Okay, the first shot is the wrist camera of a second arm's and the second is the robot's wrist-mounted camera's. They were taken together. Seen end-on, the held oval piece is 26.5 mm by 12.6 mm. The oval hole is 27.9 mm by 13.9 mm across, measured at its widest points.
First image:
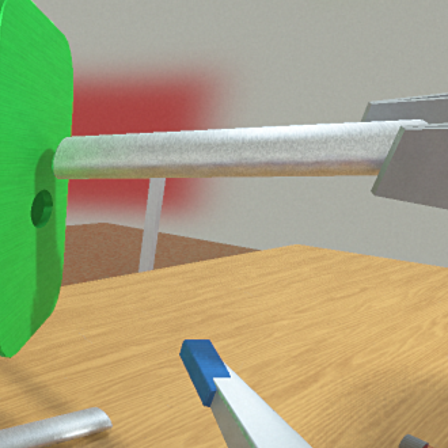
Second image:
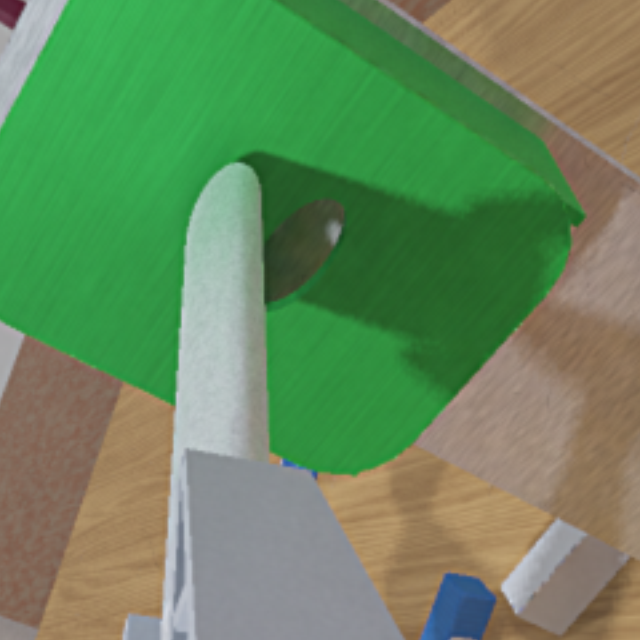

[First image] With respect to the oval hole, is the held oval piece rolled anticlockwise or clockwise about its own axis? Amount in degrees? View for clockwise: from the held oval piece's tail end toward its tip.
anticlockwise, 16 deg
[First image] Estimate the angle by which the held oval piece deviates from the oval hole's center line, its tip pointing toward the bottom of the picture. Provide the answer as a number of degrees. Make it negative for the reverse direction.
2
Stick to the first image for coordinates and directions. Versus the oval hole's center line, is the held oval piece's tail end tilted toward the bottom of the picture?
no
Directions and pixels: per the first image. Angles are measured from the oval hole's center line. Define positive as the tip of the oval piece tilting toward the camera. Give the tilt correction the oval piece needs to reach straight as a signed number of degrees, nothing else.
2
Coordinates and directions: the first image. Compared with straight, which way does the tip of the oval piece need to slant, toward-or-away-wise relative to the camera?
Toward the camera
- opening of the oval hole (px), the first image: x=42, y=208
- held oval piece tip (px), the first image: x=62, y=157
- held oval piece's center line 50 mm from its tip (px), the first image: x=215, y=153
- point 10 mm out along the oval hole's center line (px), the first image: x=68, y=210
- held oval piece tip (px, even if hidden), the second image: x=223, y=225
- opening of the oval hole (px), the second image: x=296, y=257
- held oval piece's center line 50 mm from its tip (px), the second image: x=220, y=381
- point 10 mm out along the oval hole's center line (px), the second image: x=300, y=282
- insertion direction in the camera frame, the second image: [-0.07, -0.67, 0.74]
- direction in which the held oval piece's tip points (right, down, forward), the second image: [-0.01, -0.68, 0.74]
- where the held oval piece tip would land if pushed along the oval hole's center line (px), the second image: x=221, y=209
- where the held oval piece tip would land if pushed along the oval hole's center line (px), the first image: x=45, y=157
